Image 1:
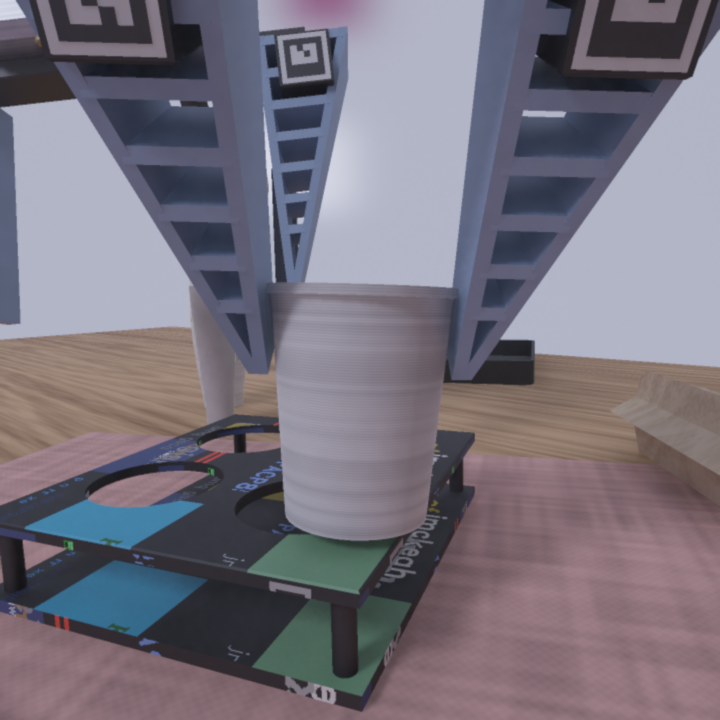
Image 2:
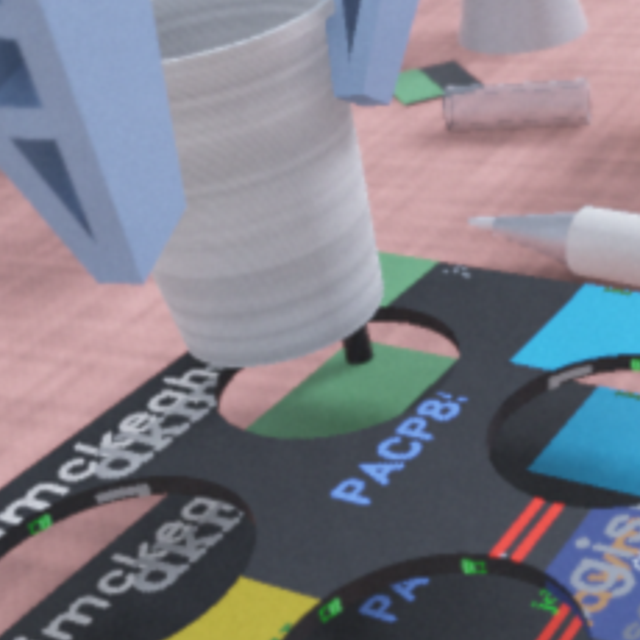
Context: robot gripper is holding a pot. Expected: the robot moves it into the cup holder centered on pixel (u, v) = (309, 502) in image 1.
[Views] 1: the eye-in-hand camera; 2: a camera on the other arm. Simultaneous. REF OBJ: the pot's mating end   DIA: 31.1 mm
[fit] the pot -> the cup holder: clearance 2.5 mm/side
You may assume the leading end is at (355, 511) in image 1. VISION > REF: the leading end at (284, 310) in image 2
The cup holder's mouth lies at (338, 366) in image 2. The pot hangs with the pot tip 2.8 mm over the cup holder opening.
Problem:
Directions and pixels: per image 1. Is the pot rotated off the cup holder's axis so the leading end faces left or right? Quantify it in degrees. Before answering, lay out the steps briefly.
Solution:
Leading end at (355, 511)
30 mm back along its center line: (359, 377)
If it were straight, that would be at (352, 378)
The difference has a component of 7.1 px right
At about 4.62 px/mm, that's 7.1 / 4.62 = 1.5 mm
Its top leans asin(1.5 / 30) = 3° that way, so its leading end points left
Answer: left, 3 degrees

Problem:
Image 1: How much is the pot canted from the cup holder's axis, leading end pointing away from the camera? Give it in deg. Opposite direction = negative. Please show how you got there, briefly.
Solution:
If it were straight, the pot would be seen about 67° from end-on
It's seen about 69° from end-on
Its top leans 69 - 67 = 2° away from the camera, so its leading end points towards the camera
Answer: -2

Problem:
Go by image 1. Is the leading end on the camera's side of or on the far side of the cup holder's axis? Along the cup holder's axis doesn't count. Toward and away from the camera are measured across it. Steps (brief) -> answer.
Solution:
Image 1: leading end at (355, 511), cup holder at (309, 502)
Image 2: leading end at (284, 310), cup holder at (338, 366)
Let g be the gap along the axis, d the offset away from image 1's camera, and s the offset to the right in image 1
s ≈ 10.8 mm
In image 1 it looks -2.5 mm out along the axis: 0.93 g + 0.37 d - 0.01 s = -2.5
In image 2 it looks 10.6 mm out along the axis: 0.86 g - 0.48 d + 0.16 s = 10.6
Solving: g = 2.8 mm, d = -13.5 mm
Answer: camera's side
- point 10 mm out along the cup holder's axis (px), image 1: (307, 463)
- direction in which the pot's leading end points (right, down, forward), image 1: [-0.03, 0.99, 0.10]
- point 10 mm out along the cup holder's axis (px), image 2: (325, 309)
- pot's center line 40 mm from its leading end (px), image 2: (209, 74)
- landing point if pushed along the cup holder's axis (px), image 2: (288, 325)
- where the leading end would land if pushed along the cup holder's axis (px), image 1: (356, 523)

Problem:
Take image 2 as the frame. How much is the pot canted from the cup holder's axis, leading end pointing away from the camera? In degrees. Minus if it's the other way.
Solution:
+1
